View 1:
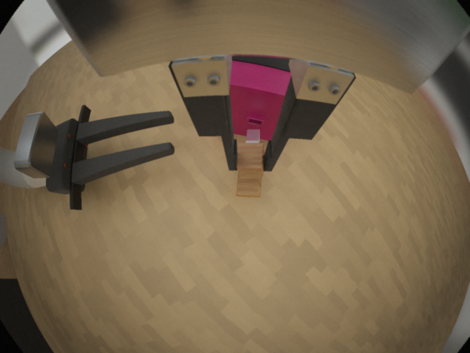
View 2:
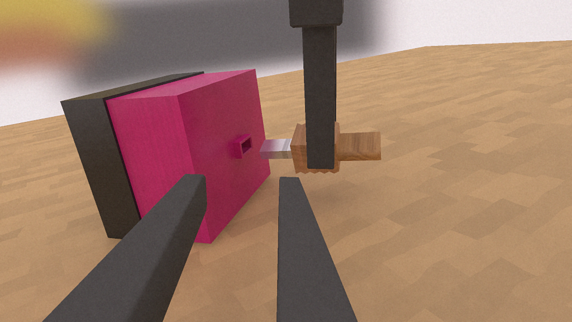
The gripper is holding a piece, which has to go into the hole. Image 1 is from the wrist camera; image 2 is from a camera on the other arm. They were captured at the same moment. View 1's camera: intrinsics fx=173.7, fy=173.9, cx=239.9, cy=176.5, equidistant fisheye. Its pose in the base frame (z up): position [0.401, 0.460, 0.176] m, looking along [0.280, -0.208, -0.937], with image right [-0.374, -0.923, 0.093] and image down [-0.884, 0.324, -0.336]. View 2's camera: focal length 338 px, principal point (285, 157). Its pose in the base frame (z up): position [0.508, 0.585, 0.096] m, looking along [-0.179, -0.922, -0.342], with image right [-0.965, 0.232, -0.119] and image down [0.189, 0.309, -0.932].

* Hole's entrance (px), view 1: (255, 122)
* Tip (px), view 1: (253, 131)
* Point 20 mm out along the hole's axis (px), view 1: (252, 138)
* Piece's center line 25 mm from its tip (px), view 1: (251, 152)
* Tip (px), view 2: (262, 149)
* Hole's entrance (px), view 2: (247, 145)
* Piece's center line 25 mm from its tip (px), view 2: (304, 147)
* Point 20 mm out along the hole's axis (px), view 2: (278, 145)
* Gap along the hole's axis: 10 mm
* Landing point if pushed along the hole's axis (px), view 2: (247, 149)
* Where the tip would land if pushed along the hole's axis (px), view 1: (254, 123)

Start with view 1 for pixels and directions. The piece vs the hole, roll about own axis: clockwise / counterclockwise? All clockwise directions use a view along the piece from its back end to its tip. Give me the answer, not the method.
Counterclockwise

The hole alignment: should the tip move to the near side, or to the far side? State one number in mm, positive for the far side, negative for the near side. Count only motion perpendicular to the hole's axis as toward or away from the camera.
-2

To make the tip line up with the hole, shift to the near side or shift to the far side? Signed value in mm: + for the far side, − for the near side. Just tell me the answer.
-2

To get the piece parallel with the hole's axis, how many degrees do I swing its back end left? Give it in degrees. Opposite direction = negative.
3.5

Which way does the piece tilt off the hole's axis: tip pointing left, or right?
Left

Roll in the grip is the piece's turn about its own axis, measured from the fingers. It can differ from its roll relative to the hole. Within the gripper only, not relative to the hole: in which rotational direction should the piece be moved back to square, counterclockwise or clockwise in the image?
Clockwise

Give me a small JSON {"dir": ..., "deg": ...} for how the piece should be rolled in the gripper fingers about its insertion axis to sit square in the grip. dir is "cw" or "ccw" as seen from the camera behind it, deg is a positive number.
{"dir": "cw", "deg": 10.1}

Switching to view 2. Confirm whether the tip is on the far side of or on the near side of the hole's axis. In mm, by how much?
1 mm to the far side
